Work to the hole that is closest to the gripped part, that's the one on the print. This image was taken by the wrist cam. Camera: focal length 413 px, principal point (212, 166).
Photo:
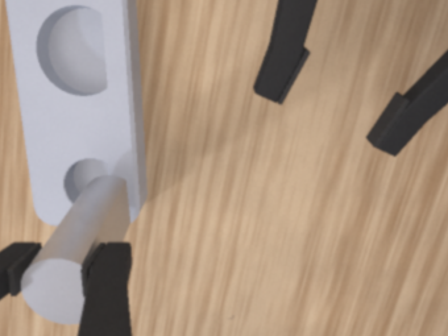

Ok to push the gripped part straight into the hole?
Not yet. Tilt the gripped part's tail end 8° toward the top of the picture, pivoting on its tip. Move the gripped part 11 mm to the left and 4 mm toward the top of the picture. Then guide it straight in.
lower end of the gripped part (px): (111, 201)
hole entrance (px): (92, 186)
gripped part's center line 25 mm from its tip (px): (95, 232)
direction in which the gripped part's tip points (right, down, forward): [0.04, -0.40, 0.91]
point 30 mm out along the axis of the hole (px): (69, 210)
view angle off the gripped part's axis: 33°
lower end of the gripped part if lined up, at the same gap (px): (86, 193)
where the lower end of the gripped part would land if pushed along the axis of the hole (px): (117, 194)
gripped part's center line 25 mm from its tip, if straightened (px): (95, 224)
